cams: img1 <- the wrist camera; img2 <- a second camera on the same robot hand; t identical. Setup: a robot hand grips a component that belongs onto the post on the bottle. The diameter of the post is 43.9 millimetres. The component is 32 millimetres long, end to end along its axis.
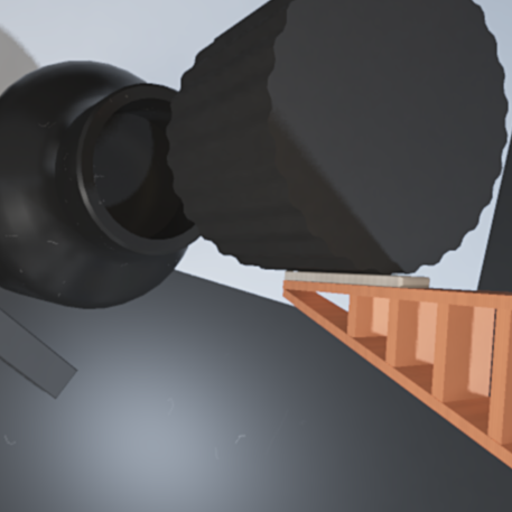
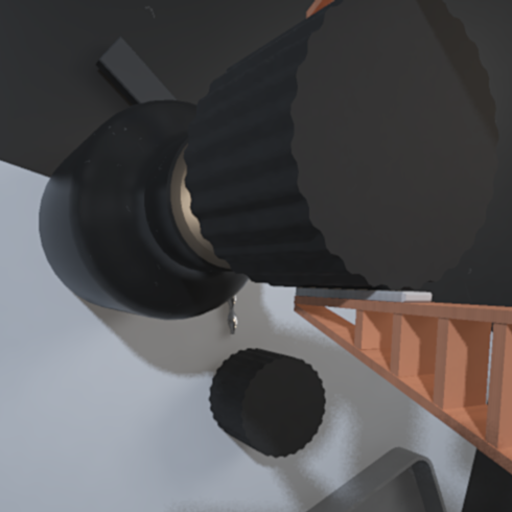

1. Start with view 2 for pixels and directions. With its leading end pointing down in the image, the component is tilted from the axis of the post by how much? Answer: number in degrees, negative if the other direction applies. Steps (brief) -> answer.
Leading end at (281, 174)
30 mm back along its center line: (397, 143)
If it were straight, that would be at (389, 142)
The difference has a component of 2.9 px down in the image
At about 6.03 px/mm, that's 2.9 / 6.03 = 0.5 mm
Its tail end leans asin(0.5 / 30) = 1° that way, so its leading end points up in the image
So: -1
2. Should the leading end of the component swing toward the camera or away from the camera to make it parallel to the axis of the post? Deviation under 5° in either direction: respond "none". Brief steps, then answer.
Leading end at (281, 174)
30 mm back along its center line: (397, 143)
If it were straight, that would be at (389, 142)
The difference has a component of 8.2 px away from the camera
At about 4.44 px/mm, that's 8.2 / 4.44 = 1.8 mm
Its tail end leans asin(1.8 / 30) = 3° that way, so its leading end points toward the camera
So: none
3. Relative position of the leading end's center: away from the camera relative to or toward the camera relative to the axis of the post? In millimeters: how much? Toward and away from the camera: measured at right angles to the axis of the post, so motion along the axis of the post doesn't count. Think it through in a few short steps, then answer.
View 2: leading end at (281, 174), post at (236, 196)
View 1: leading end at (274, 149), post at (157, 170)
Let g be the gap along the axis, d the offset away from view 2's camera, and s the offset downward in view 2
s ≈ -2.4 mm
In view 2 it looks 10.7 mm out along the axis: 0.53 g + 0.85 d + 0.01 s = 10.7
In view 1 it looks 24.5 mm out along the axis: 0.49 g - 0.87 d + 0.02 s = 24.5
Solving: g = 34.4 mm, d = -8.8 mm
So: Toward, 8.8 mm
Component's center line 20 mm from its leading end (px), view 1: (344, 130)
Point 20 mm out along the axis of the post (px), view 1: (200, 157)
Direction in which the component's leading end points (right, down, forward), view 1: [-0.38, -0.08, 0.92]
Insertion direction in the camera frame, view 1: [-0.44, -0.07, 0.89]
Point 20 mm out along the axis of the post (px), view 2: (277, 186)
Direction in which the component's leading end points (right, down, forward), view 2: [-0.44, -0.07, 0.90]
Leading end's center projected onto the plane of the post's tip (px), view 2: (208, 195)
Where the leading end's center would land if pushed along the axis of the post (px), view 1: (187, 171)
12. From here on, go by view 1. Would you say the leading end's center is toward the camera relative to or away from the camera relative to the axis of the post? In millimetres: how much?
Away, 8.8 mm
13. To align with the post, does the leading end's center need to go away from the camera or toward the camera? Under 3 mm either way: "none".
Toward
